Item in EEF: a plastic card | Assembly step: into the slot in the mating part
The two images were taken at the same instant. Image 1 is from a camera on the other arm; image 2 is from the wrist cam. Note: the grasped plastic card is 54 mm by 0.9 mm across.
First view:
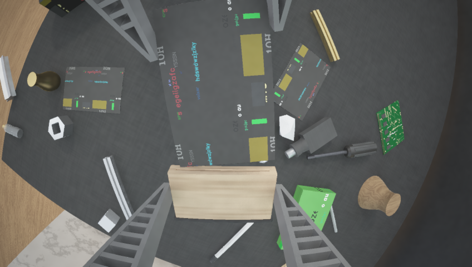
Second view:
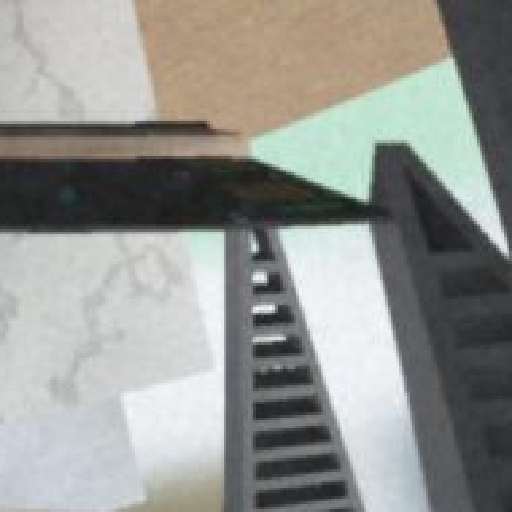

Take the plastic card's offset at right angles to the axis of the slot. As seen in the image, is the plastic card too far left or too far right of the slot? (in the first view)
Too far right

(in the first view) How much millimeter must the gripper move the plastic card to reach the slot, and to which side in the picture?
2.8 mm to the left

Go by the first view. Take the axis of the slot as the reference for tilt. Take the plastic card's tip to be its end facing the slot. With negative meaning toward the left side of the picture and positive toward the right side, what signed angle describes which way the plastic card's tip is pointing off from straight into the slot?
+6°

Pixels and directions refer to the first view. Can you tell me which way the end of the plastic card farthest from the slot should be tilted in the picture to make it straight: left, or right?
Right
